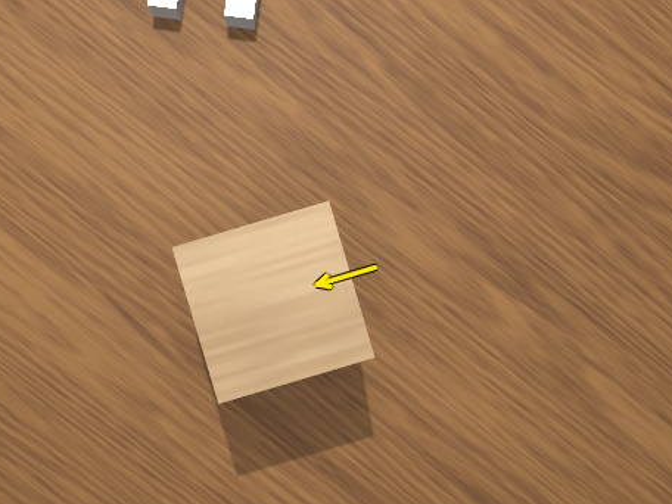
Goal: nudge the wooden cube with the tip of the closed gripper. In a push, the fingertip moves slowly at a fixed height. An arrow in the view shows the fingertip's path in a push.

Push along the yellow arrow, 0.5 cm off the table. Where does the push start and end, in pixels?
From (375, 267) to (317, 284)

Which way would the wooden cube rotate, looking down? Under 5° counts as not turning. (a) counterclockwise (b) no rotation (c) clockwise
b
